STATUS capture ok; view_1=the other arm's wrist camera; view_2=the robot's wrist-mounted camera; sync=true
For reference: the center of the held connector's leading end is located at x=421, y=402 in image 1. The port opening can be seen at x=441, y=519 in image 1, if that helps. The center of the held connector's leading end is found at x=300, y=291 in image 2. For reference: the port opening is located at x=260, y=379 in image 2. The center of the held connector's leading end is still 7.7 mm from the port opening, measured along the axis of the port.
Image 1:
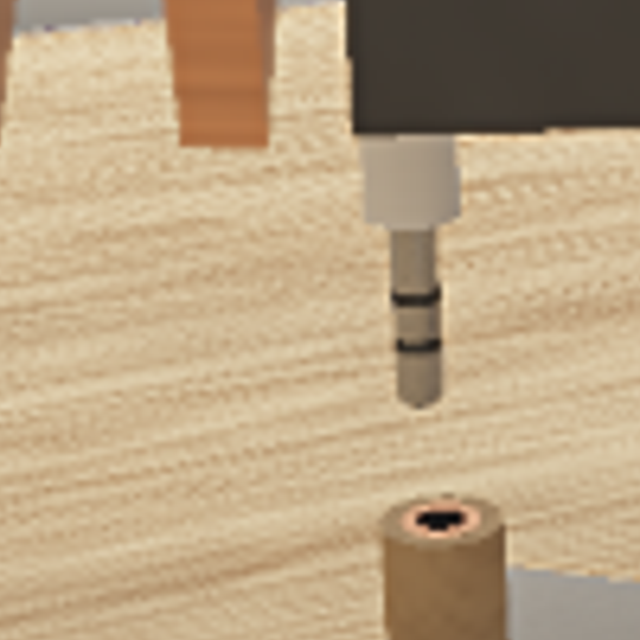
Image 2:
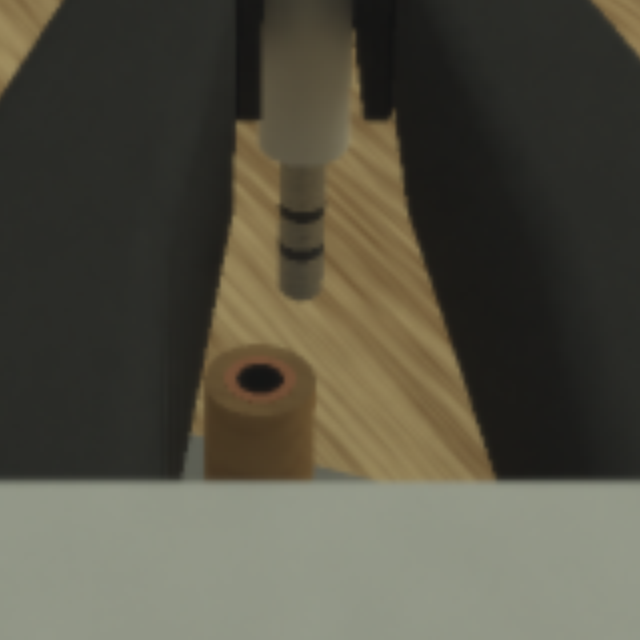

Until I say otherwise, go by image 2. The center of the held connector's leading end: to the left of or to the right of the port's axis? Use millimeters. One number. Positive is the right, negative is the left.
3
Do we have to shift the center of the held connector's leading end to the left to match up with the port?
yes
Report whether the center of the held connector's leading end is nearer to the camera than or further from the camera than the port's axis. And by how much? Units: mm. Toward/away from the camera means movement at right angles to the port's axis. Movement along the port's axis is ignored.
1 mm further
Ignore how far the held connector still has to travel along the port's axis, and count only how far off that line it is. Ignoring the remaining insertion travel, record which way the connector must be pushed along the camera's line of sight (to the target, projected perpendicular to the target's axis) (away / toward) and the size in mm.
Toward, 1 mm
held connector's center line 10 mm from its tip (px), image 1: x=414, y=268
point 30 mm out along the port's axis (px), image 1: x=417, y=111
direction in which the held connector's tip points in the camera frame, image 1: [0.05, 0.98, 0.21]
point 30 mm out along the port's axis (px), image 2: x=265, y=51
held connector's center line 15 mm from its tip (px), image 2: x=303, y=129
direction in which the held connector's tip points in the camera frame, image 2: [0.00, 0.90, 0.43]
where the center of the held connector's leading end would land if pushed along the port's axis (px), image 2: x=298, y=370
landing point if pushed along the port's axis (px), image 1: x=427, y=502
